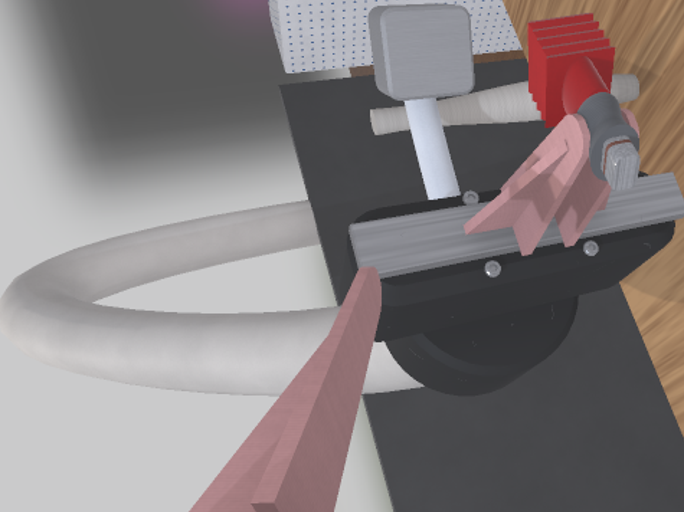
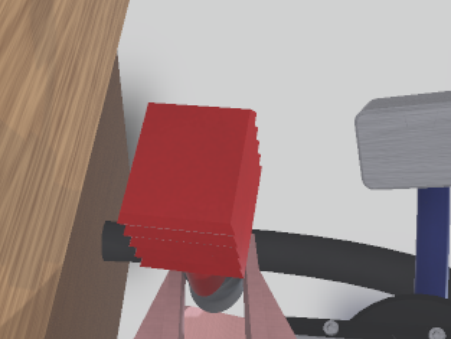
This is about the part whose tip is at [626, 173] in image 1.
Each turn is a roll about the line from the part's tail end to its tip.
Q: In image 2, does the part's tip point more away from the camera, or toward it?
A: Away
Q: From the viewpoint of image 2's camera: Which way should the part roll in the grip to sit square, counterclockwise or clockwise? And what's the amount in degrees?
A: 10.2° counterclockwise
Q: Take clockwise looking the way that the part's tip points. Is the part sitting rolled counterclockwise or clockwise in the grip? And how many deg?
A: 10.2° clockwise
